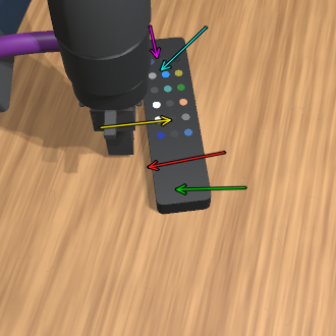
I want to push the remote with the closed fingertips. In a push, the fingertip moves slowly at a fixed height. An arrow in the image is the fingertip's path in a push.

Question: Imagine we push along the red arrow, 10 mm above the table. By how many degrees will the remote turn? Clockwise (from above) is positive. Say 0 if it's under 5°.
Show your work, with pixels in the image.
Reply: The push goes from [224, 152] to [149, 167].
In the image, it goes mostly left.
The center of mass is at [171, 120].
The push's line passes below the center of mass.
Pushing left, below the center of mass, turns it clockwise.
Answer: 34
